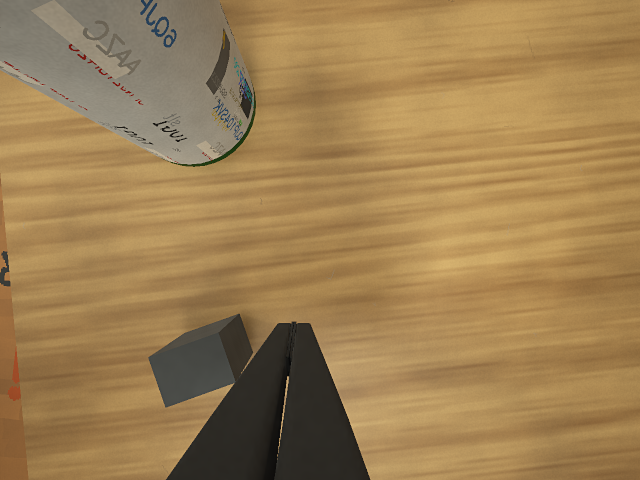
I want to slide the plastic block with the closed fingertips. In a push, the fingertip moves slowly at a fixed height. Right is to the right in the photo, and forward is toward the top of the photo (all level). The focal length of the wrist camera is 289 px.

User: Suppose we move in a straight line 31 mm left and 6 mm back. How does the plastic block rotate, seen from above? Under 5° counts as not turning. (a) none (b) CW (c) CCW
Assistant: c
